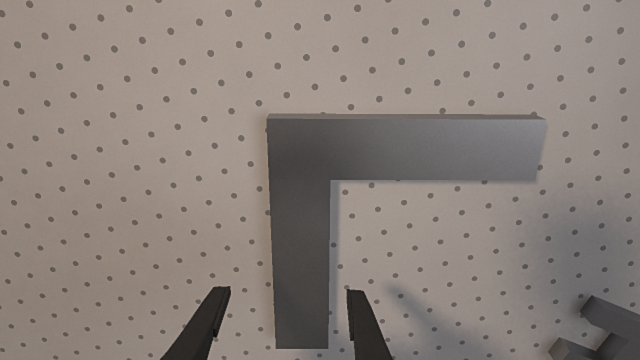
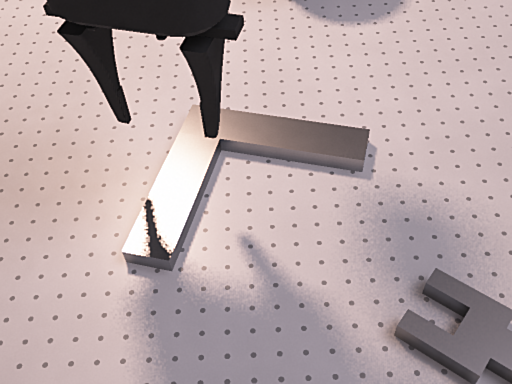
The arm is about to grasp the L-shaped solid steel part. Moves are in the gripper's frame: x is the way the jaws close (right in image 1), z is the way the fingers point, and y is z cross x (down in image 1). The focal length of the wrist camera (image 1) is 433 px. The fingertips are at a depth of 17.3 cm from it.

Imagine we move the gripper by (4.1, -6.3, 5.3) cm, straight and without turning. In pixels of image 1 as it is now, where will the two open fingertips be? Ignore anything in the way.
(335, 110) and (434, 113)

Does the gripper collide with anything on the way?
Yes

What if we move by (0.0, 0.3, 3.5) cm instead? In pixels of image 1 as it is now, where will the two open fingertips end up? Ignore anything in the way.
(245, 251) and (342, 254)

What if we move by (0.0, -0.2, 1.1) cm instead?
(236, 269) and (346, 272)

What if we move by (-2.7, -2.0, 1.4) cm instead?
(170, 227) and (282, 230)

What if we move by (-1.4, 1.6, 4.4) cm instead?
(221, 265) and (312, 267)

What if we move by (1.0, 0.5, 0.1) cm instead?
(257, 299) and (370, 302)

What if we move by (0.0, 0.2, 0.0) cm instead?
(231, 295) and (346, 298)

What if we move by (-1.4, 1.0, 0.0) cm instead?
(196, 309) and (310, 312)
